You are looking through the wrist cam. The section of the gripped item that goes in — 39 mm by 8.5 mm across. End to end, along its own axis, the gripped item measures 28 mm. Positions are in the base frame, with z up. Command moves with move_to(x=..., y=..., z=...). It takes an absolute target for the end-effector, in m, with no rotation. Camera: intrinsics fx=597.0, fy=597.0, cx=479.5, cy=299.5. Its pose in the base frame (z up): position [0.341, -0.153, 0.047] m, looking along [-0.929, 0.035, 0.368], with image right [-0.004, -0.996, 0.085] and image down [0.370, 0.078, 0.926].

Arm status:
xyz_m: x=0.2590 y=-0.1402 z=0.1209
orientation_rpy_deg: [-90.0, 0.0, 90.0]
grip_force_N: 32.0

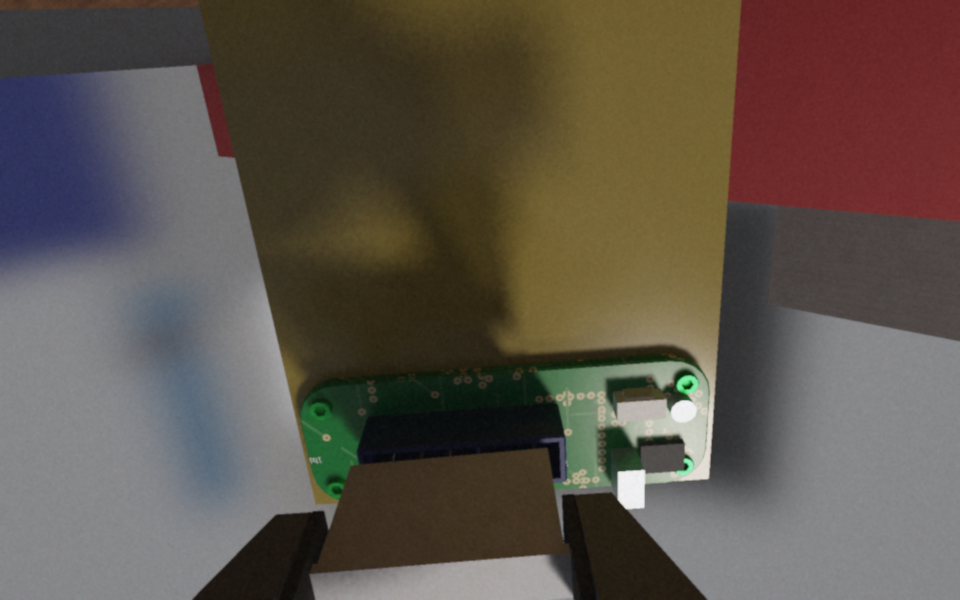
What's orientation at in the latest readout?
[-90.0, 0.0, 90.0]

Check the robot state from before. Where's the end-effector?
x=0.2590 y=-0.1402 z=0.1209

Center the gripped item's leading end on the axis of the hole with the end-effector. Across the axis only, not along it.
move_to(x=0.2590, y=-0.1424, z=0.1208)
